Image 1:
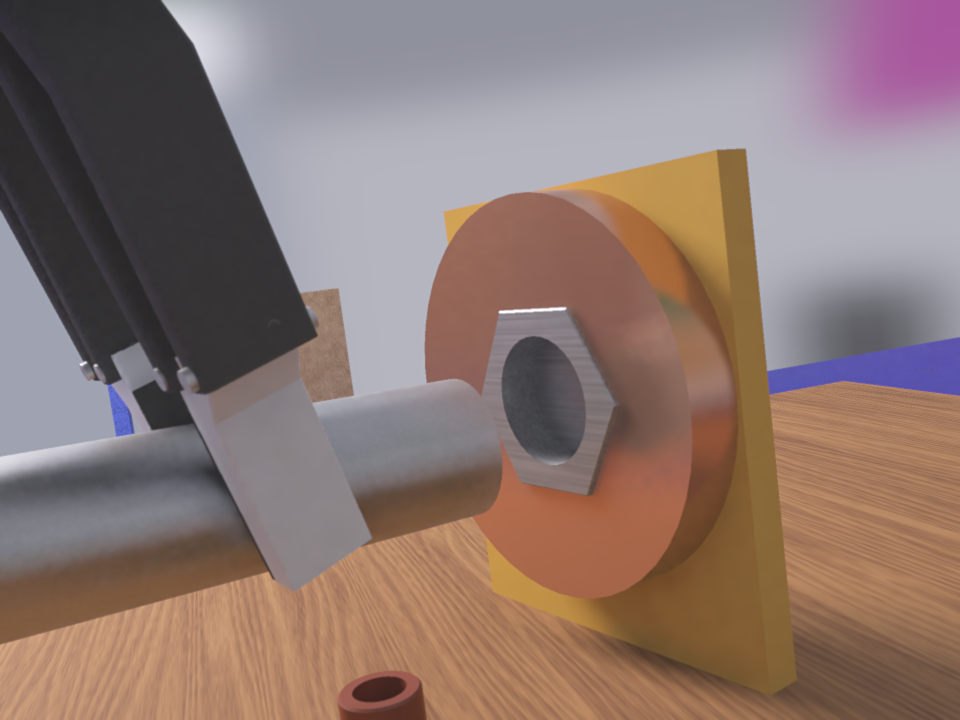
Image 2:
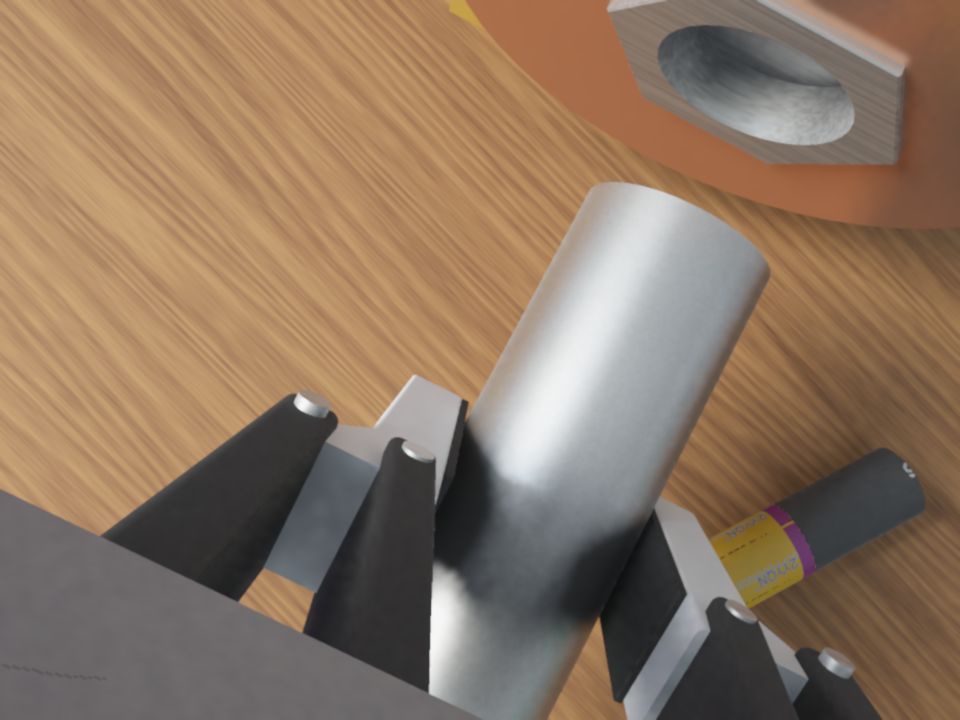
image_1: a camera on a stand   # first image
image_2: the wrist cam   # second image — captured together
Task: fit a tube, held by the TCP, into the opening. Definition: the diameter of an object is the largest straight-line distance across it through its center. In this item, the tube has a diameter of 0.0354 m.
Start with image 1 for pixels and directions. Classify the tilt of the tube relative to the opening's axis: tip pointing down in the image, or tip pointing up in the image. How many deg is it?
2° down
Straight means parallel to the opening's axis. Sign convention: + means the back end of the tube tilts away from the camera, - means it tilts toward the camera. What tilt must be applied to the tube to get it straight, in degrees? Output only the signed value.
-2
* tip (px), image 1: (462, 446)
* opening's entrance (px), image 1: (541, 400)
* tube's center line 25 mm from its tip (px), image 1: (376, 466)
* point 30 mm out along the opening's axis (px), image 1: (450, 422)
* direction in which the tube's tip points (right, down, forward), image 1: [0.83, -0.14, 0.53]
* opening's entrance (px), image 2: (752, 89)
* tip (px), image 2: (676, 237)
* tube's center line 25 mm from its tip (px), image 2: (613, 359)
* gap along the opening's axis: 28 mm
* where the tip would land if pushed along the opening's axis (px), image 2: (741, 103)
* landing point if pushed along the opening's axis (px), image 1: (545, 425)
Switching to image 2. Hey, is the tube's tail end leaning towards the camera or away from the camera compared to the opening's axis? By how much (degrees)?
2° towards
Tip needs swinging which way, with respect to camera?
Toward the camera.
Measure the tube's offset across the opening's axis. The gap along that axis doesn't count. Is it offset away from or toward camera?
Away
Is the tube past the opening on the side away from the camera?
Yes
